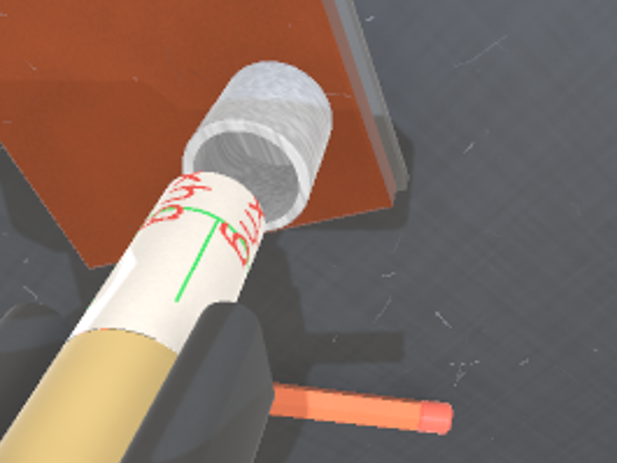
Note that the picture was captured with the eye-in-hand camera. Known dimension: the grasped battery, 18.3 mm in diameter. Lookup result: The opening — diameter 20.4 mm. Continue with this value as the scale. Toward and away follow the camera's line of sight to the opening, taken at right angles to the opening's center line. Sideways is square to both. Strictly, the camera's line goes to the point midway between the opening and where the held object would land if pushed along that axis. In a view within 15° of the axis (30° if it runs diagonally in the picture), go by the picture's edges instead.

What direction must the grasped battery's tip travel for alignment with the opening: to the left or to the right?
Right
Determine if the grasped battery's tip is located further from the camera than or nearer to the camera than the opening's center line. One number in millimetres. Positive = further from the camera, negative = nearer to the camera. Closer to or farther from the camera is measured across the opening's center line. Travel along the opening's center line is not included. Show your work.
Tip at [214, 215], opening at [246, 179]
Gap along the axis ≈ 11.9 mm
Pushed straight in, it lands at [231, 183]
Its miss has a component of 10.1 px further from the camera
Scale that way ≈ 4.27 px/mm
Offset = 10.1 / 4.27 = 2.4 mm
So: 2.4
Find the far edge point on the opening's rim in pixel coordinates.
[227, 216]
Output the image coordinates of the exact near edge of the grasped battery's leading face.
[233, 178]
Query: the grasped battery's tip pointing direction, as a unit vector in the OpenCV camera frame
[0.00, -0.63, 0.77]
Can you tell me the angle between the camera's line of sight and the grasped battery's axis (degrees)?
36°
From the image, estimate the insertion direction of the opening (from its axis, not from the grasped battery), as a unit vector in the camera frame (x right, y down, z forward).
[0.00, -0.63, 0.77]
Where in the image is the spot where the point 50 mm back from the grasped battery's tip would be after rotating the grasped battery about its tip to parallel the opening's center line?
[107, 420]
